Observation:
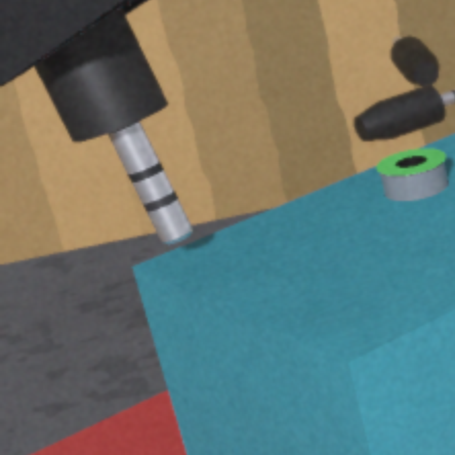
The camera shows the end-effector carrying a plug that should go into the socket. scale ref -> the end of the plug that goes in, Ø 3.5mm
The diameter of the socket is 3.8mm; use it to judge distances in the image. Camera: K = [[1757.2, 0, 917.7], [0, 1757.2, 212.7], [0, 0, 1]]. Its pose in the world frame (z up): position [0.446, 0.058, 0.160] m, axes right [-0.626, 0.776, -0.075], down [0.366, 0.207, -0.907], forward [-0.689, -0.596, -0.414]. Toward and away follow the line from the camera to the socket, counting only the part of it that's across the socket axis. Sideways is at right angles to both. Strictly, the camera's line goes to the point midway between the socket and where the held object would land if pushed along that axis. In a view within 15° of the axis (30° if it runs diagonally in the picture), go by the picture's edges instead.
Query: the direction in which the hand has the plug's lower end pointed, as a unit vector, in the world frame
[-0.08, 0.25, -0.97]

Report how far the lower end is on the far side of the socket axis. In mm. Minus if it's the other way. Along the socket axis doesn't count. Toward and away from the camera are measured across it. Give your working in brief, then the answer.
Lower end at [179, 239], socket at [411, 161]
Gap along the axis ≈ 0.5 mm
Pushed straight in, it lands at [180, 243]
Its miss has a component of 31.2 px to the near side
Scale that way ≈ 3.15 px/mm
Offset = 31.2 / 3.15 = 9.9 mm
=> -9.9

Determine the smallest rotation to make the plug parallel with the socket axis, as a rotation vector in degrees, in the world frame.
[-14, -5, 0]

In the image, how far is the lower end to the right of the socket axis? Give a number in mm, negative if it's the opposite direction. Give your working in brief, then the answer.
Lower end at [179, 239], socket at [411, 161]
Gap along the axis ≈ 0.5 mm
Pushed straight in, it lands at [180, 243]
Its miss has a component of 242.9 px left
Scale that way ≈ 9.23 px/mm
Offset = 242.9 / 9.23 = 26.3 mm
=> -26.3

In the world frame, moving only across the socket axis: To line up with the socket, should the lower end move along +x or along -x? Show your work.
Move right ≈ 26.3 mm, along [-0.88, 0.48, 0.00]
Move to the far side ≈ 9.9 mm, along [-0.48, -0.88, 0.00]
x: 26.3 × -0.88 + 9.9 × -0.48 = -27.9 mm
=> -x

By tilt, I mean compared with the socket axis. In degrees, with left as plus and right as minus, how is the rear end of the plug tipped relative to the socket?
+11°

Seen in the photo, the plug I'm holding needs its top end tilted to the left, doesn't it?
No

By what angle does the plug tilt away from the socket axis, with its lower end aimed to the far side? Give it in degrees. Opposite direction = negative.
-10

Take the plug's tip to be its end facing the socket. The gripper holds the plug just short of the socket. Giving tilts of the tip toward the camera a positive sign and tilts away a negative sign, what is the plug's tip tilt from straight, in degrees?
+10°

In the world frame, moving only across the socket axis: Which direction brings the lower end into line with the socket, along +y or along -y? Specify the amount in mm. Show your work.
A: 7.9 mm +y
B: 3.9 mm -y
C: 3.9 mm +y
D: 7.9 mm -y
Move right ≈ 26.3 mm, along [-0.88, 0.48, 0.00]
Move to the far side ≈ 9.9 mm, along [-0.48, -0.88, 0.00]
y: 26.3 × 0.48 + 9.9 × -0.88 = 3.9 mm
=> C
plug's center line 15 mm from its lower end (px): [116, 114]
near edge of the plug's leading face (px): [178, 241]
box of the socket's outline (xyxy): [395, 155, 427, 168]
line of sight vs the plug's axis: 80 degrees
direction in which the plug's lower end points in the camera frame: [0.32, 0.90, 0.31]
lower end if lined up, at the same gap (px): [410, 158]
